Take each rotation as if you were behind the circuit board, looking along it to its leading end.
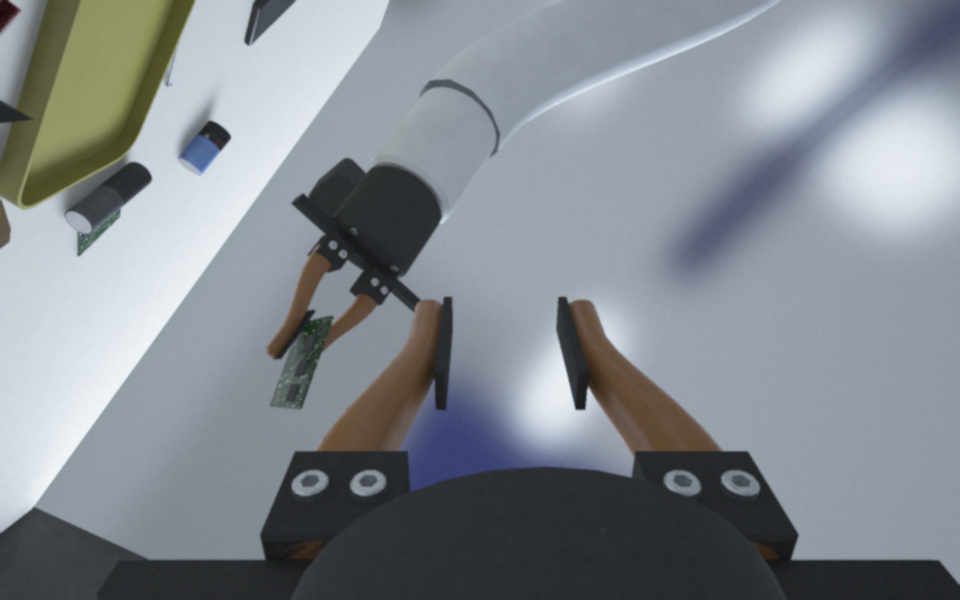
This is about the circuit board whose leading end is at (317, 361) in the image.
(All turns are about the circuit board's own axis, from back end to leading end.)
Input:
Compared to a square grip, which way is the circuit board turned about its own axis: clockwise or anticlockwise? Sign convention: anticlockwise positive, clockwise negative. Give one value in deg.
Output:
-16
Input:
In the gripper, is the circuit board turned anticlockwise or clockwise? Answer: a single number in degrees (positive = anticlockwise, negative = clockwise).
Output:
-16
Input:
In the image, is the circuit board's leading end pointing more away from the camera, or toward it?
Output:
Toward
